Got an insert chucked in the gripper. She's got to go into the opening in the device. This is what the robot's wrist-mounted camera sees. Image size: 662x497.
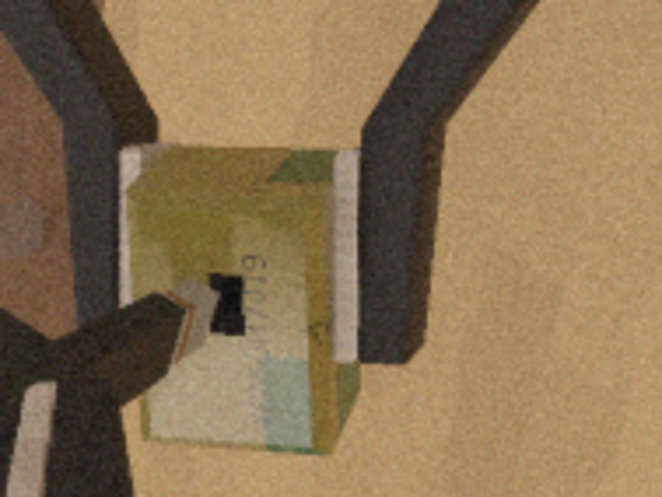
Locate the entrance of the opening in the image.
(226, 304)
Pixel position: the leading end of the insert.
(199, 310)
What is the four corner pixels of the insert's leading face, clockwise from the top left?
(193, 276), (220, 292), (204, 344), (178, 328)
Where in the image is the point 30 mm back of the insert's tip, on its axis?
(5, 427)
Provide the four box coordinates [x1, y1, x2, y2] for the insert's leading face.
[178, 276, 220, 344]
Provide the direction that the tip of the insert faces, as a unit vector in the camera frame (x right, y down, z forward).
[0.57, -0.26, 0.78]
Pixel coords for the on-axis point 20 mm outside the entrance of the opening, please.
(169, 383)
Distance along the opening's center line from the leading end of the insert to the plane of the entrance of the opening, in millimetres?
2.3 mm
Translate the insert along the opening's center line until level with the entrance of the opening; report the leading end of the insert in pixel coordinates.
(205, 302)
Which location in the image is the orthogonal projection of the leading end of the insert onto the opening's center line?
(220, 312)
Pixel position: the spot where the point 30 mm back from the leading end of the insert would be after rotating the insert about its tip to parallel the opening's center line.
(102, 439)
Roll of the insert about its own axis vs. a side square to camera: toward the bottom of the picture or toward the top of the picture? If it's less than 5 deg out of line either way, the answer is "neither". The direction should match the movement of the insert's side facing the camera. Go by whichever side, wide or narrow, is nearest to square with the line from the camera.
Up
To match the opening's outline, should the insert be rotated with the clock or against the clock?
against
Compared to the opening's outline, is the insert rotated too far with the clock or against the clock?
with
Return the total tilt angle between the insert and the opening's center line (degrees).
18 deg
